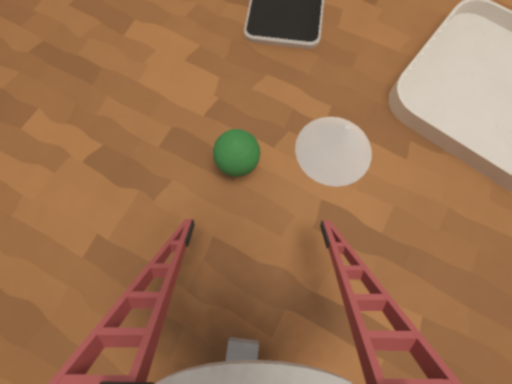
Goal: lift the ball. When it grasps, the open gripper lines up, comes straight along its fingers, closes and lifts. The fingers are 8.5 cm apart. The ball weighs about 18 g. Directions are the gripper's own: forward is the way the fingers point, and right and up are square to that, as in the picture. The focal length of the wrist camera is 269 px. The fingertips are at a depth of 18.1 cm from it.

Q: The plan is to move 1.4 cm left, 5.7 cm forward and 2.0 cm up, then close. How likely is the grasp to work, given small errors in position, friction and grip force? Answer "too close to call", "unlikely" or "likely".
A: likely

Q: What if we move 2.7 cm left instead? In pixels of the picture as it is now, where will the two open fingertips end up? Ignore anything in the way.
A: (154, 221) and (280, 222)

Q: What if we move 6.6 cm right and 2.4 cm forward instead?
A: (288, 202) and (402, 203)

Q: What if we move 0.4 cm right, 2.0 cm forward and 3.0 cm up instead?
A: (200, 168) and (326, 169)

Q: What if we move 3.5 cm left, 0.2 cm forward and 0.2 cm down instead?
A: (145, 221) and (269, 222)

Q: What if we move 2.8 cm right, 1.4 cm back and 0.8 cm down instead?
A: (234, 246) and (366, 247)

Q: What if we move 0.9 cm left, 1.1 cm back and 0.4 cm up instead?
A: (176, 227) and (311, 229)

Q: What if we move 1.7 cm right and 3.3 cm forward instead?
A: (225, 195) and (334, 196)
